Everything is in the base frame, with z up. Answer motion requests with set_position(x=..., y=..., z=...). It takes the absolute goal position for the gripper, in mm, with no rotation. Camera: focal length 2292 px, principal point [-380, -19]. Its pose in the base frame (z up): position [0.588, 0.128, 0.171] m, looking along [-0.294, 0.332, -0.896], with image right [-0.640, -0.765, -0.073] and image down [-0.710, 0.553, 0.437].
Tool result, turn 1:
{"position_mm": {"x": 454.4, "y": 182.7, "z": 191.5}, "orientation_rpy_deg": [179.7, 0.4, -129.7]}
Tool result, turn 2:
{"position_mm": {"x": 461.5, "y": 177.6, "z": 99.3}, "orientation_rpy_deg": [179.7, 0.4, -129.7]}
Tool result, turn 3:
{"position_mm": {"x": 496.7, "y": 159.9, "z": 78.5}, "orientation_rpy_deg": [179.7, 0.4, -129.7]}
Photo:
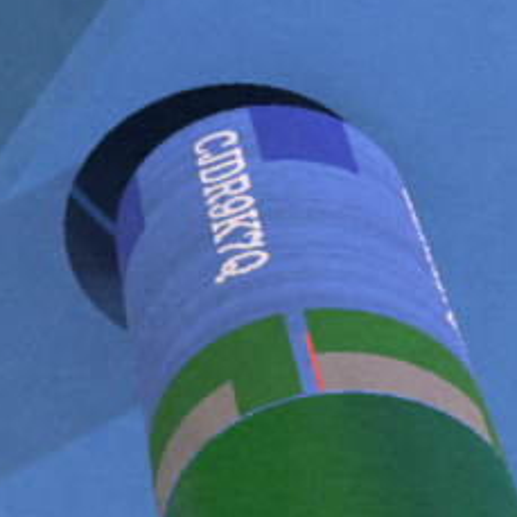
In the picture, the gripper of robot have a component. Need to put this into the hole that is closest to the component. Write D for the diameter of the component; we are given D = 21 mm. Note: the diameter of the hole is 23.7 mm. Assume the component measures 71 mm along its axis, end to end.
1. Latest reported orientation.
[179.7, 0.4, -129.7]
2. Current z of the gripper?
78.5
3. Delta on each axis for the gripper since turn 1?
{"x": 42.3, "y": -22.8, "z": -113.0}
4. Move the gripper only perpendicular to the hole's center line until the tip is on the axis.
set_position(x=497.2, y=162.3, z=78.5)
